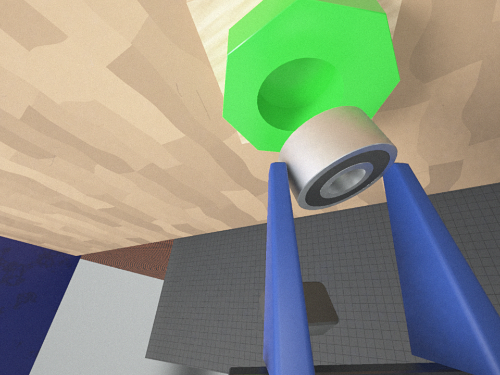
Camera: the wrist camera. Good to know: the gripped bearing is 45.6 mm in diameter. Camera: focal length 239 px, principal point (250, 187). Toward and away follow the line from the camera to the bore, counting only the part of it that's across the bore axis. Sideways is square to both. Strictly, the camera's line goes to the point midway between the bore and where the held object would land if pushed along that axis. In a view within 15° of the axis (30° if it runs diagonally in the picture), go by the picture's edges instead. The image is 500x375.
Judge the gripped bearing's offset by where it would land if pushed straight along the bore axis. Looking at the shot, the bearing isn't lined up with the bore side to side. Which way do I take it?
Left
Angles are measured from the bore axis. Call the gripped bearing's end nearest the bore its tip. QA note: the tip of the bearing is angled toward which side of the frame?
Left
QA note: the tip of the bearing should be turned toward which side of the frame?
Right
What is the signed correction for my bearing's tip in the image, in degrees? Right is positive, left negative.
17°
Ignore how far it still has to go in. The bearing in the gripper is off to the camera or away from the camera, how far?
Away from the camera, 4 mm.
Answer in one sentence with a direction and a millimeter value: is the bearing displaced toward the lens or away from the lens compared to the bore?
It is displaced 4 mm away from the lens.
